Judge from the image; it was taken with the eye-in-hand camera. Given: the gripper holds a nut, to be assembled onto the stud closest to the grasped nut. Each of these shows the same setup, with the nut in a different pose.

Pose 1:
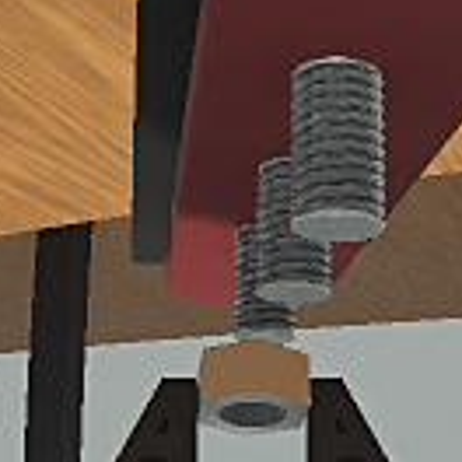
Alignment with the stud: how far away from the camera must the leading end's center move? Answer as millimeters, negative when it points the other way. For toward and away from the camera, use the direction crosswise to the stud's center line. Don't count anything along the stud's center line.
+0.8
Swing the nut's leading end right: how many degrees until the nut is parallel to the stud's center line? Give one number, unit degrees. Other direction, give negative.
+1
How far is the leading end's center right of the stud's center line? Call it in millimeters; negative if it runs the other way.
-1.5
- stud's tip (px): [264, 339]
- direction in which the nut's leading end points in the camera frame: [0.00, -0.93, 0.37]

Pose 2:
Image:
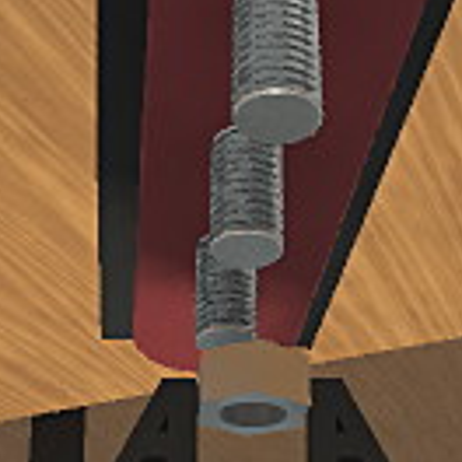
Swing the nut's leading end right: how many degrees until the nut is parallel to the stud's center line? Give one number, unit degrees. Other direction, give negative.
0
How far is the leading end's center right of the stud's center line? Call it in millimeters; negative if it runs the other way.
+3.4
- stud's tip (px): [225, 343]
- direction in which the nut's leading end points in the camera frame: [0.00, -0.93, 0.37]
